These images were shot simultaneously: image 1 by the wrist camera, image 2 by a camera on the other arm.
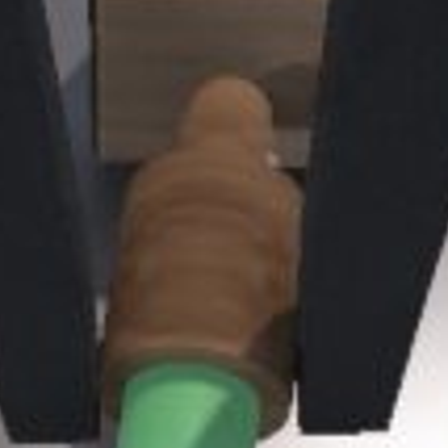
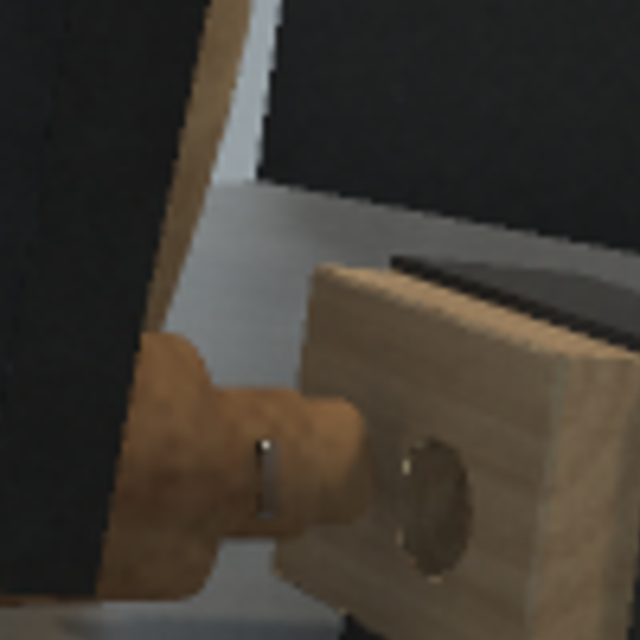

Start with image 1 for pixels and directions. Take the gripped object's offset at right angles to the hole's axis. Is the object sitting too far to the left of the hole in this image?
Yes
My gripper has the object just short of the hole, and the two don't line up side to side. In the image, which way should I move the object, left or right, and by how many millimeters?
Right, 7.9 mm
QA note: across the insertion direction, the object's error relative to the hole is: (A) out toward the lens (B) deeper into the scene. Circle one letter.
A
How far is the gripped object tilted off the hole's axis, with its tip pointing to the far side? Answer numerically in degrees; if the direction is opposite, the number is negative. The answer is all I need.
-5
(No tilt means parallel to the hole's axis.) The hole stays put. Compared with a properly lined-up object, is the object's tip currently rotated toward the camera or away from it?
The tip is rotated 5° toward the camera.
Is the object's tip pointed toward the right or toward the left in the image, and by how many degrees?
Toward the right, 6°
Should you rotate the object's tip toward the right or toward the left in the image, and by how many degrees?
Toward the left, 6°
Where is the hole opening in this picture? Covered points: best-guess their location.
(296, 97)
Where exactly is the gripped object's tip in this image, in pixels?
(229, 105)
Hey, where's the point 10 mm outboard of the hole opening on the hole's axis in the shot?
(299, 158)
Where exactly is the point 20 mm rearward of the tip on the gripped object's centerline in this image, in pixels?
(212, 242)
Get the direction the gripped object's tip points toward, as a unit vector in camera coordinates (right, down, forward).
[0.10, -0.88, 0.47]
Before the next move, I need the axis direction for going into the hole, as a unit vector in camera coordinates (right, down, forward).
[-0.01, -0.84, 0.55]
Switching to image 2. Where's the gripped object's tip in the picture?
(347, 461)
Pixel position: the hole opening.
(432, 508)
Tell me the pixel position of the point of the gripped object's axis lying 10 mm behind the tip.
(237, 463)
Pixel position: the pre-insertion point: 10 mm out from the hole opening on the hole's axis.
(328, 502)
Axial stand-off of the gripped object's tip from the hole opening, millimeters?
3.4 mm
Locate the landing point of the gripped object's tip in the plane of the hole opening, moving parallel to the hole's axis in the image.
(381, 463)
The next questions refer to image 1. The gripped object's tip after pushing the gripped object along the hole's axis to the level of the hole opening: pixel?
(229, 85)
